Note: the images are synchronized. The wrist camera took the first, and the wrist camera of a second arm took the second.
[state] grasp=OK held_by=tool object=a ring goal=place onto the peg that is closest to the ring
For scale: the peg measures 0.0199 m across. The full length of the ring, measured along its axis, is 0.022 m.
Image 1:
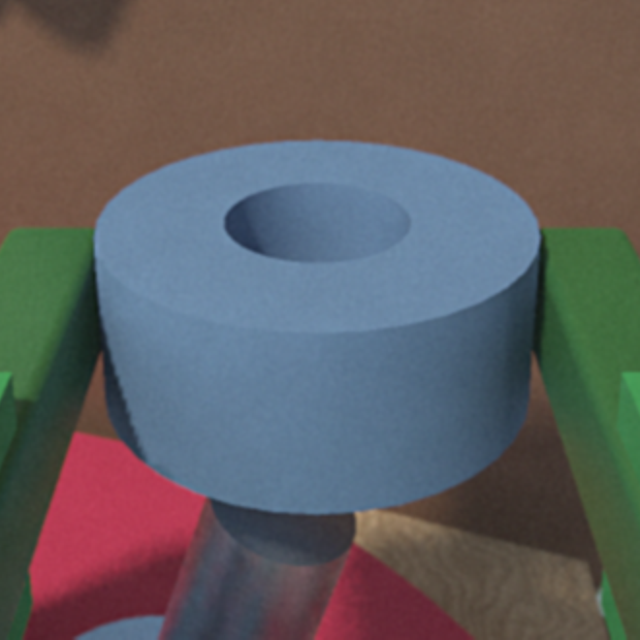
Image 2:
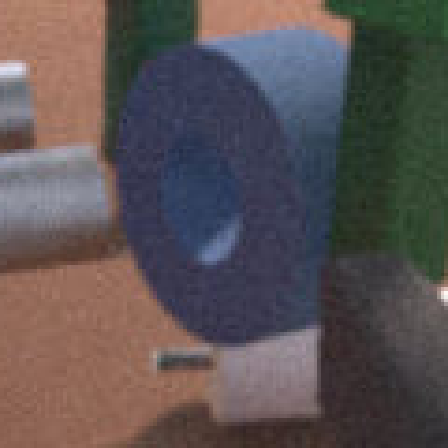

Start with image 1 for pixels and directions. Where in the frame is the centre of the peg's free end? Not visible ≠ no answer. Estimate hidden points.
(283, 506)

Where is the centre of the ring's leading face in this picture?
(317, 377)

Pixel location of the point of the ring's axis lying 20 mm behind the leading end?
(317, 232)

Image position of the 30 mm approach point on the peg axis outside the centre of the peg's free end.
(354, 315)

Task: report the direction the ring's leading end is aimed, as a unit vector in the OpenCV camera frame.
[0.00, 0.95, 0.31]

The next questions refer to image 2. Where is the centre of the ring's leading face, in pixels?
(198, 198)

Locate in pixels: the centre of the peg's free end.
(93, 202)

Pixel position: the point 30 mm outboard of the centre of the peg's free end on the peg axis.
(266, 179)

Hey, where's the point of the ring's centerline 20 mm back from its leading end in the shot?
(293, 178)

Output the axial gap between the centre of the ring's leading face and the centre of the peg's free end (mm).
18.6 mm

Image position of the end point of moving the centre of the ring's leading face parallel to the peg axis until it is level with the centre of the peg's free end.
(92, 213)

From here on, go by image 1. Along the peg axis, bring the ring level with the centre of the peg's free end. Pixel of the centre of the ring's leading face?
(275, 491)

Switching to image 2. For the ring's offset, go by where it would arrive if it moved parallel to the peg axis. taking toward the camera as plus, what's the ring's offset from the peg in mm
-2.0 mm

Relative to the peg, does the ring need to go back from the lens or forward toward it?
Forward toward the lens, 2.0 mm.

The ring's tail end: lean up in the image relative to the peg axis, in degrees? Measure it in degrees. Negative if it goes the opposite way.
3

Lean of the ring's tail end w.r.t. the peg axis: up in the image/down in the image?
Up

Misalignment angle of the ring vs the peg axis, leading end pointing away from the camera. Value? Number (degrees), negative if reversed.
-17

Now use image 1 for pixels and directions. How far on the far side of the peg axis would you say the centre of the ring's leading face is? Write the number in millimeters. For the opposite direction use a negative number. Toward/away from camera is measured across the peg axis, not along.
2.1

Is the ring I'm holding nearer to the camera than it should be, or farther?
It's farther than it should be.
